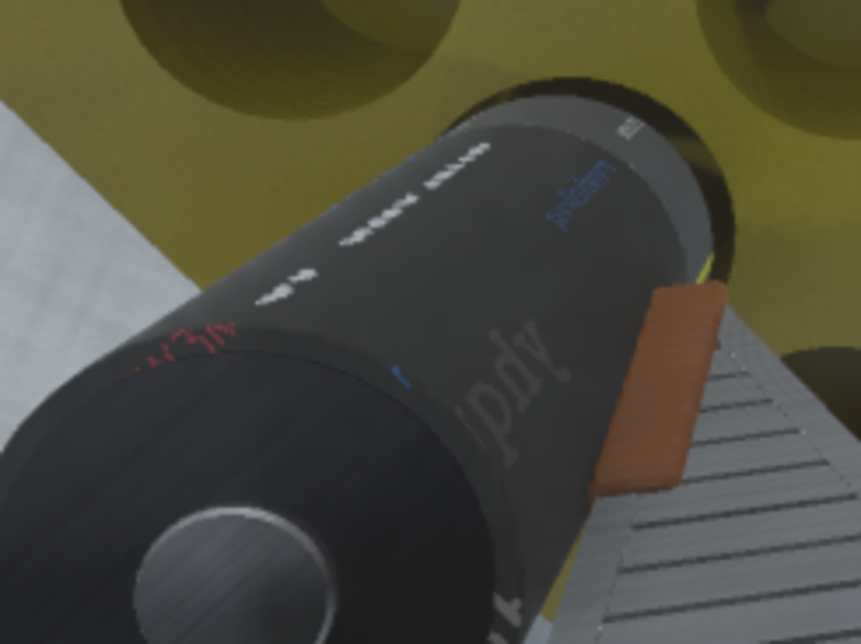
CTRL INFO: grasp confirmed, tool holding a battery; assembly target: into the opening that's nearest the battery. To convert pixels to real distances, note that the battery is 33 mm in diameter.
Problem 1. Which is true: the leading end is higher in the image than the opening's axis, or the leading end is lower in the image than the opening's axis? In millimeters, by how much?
lower, 0.2 mm
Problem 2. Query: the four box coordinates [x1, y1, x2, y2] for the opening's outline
[401, 77, 735, 392]
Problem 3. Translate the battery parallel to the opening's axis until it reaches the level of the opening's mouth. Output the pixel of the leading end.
(563, 238)
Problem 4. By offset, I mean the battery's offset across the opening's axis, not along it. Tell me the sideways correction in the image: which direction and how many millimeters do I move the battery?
Right, 0.8 mm
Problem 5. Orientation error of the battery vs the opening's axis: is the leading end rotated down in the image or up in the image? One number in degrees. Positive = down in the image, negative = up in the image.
0
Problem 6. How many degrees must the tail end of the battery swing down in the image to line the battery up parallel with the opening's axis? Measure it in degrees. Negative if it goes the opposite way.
0
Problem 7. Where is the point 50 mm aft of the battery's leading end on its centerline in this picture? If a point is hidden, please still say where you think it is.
(332, 492)
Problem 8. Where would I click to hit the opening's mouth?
(570, 236)
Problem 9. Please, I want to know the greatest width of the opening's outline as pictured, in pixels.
335 px
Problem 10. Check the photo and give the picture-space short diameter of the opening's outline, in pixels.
315 px
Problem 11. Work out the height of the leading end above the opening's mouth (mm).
2.3 mm
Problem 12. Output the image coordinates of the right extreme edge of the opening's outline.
(735, 231)
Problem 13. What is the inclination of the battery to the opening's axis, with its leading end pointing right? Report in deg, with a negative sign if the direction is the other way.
2
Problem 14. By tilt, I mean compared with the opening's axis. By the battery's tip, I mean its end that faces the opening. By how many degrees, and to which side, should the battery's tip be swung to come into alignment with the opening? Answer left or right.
2 degrees, left
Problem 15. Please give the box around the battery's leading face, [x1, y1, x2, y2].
[400, 95, 712, 392]
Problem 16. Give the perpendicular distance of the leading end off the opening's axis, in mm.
0.8 mm
